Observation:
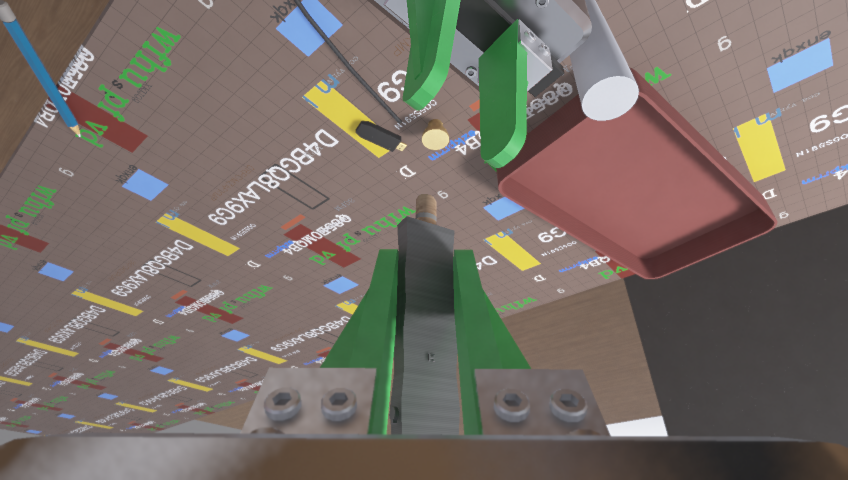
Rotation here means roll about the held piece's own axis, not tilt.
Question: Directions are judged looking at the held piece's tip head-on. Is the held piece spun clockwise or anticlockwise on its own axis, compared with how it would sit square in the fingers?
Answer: anticlockwise
